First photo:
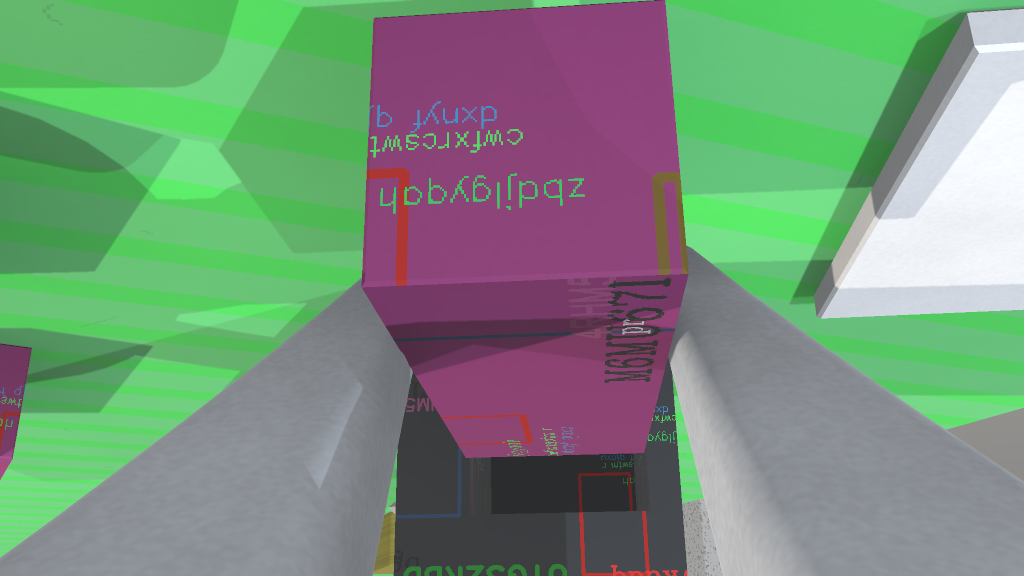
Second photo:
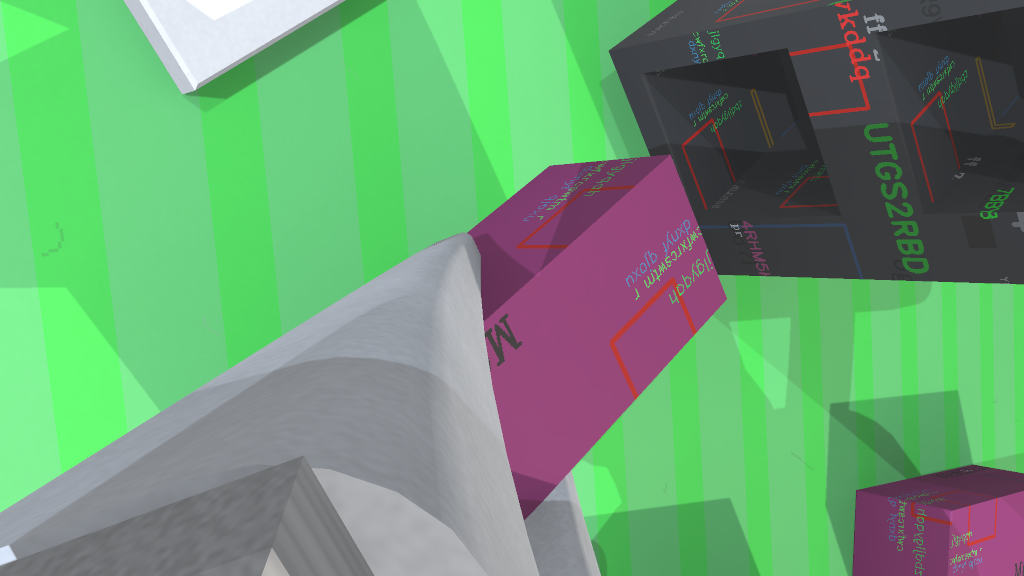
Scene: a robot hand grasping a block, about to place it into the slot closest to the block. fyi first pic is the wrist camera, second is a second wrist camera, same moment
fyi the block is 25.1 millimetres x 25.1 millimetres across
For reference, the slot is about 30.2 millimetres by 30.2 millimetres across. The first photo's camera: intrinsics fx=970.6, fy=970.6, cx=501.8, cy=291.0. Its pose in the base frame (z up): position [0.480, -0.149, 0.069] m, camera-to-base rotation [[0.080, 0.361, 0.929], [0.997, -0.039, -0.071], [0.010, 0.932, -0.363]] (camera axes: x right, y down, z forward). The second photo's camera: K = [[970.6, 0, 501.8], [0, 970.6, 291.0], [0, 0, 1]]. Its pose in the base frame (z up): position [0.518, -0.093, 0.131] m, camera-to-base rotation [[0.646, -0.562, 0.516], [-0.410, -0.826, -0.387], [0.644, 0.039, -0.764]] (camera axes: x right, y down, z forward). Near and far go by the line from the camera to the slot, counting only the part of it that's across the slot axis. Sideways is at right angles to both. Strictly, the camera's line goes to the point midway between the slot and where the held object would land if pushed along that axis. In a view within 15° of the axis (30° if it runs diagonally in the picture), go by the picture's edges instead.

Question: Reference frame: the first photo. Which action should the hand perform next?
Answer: It's lined up and straight, so push it straight in.
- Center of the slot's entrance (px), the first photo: (556, 424)
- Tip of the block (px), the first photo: (551, 370)
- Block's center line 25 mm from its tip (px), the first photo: (544, 313)
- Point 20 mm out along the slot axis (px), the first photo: (553, 393)
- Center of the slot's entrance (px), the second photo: (737, 142)
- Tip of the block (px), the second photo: (637, 229)
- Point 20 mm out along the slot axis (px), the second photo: (672, 202)
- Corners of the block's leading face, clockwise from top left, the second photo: (551, 164), (671, 153), (728, 297), (608, 291)
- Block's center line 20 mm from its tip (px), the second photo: (559, 301)
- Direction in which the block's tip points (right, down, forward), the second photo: [0.64, -0.57, 0.52]
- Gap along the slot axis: 28.2 mm
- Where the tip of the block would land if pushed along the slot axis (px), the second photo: (731, 142)
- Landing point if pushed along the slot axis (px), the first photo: (557, 417)
